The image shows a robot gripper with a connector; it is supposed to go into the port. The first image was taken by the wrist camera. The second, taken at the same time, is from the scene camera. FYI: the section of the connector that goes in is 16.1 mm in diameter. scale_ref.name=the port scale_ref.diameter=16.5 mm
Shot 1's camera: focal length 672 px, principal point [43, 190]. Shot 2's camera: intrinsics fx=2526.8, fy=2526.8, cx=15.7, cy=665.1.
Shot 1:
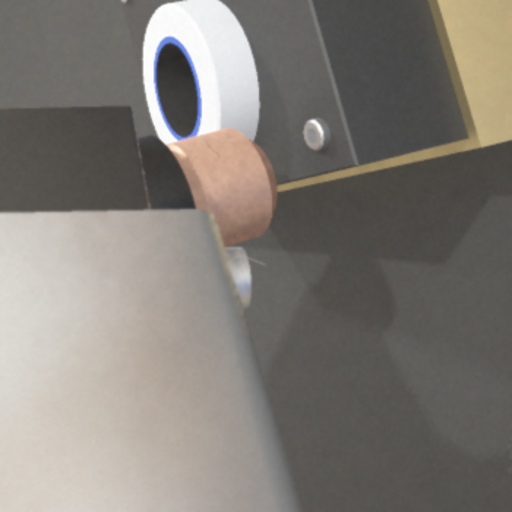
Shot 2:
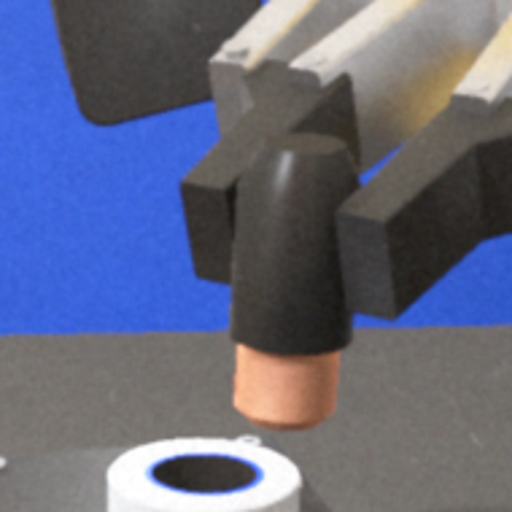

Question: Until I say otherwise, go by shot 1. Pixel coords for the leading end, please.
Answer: [254, 178]
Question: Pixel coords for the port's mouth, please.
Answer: [176, 90]
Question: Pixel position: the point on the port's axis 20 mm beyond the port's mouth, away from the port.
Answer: [66, 114]
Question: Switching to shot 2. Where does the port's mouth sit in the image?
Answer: [204, 473]
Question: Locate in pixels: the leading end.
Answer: [283, 419]
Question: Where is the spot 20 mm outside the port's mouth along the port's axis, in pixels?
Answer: [207, 349]
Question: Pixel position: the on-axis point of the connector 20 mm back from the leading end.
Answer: [292, 299]
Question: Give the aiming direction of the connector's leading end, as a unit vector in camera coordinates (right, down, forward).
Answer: [-0.02, 0.90, 0.43]
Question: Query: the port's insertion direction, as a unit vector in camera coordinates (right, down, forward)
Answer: [0.01, 0.90, 0.44]
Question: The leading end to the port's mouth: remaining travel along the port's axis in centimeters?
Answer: 0.03 cm
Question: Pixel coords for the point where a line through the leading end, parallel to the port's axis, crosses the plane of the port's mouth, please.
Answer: [283, 421]
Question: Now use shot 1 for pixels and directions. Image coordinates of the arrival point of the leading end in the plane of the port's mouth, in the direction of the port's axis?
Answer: [256, 177]
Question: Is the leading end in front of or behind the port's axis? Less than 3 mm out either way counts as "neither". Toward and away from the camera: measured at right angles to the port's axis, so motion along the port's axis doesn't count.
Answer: in front
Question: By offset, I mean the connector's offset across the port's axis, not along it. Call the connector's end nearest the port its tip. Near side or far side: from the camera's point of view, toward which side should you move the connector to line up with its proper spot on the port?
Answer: Far side
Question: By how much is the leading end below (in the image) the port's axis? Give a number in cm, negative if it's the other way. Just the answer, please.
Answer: 1.61
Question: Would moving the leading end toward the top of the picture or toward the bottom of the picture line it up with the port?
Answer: up
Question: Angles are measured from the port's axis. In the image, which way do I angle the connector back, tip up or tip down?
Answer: Tip down
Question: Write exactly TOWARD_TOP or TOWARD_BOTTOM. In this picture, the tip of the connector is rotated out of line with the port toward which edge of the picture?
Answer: TOWARD_TOP
